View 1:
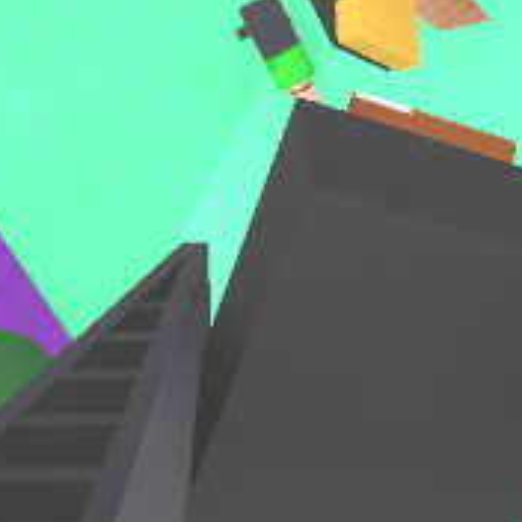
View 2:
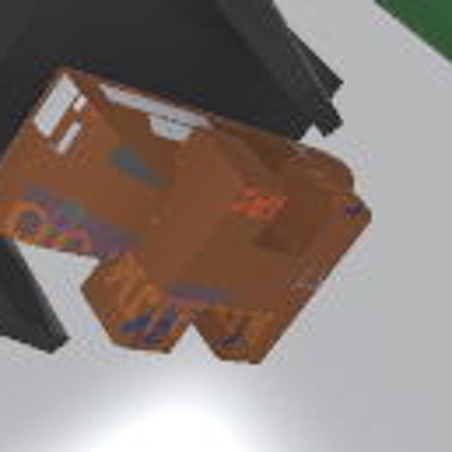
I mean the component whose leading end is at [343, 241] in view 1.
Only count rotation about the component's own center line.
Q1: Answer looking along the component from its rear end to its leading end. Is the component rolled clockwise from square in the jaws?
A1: yes
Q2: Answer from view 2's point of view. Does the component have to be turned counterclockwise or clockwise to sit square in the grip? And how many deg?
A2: clockwise, 20°
